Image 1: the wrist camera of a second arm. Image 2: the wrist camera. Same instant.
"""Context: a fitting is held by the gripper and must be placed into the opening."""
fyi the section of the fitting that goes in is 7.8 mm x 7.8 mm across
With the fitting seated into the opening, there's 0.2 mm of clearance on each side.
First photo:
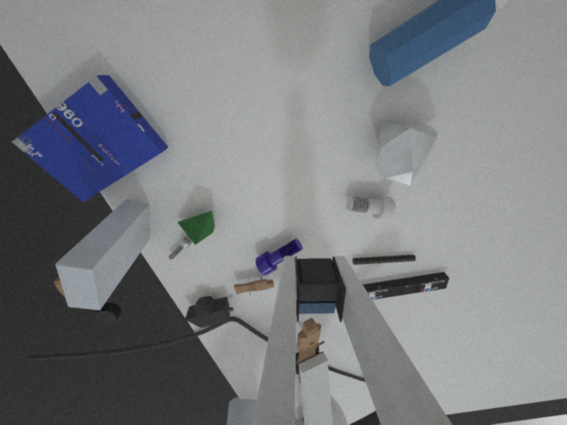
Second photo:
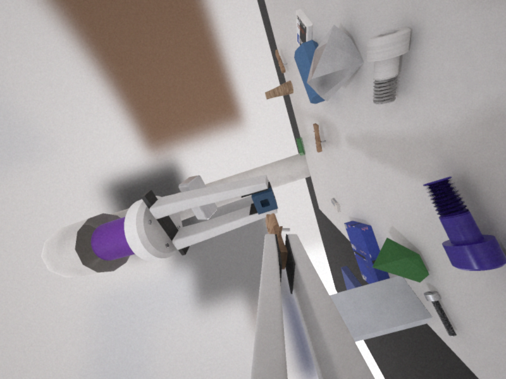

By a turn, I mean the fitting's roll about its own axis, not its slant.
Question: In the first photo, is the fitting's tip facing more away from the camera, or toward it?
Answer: Toward

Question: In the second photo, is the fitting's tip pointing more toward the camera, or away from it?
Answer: Away

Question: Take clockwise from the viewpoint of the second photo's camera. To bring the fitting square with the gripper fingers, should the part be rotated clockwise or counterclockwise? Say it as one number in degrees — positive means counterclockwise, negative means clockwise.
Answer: 6
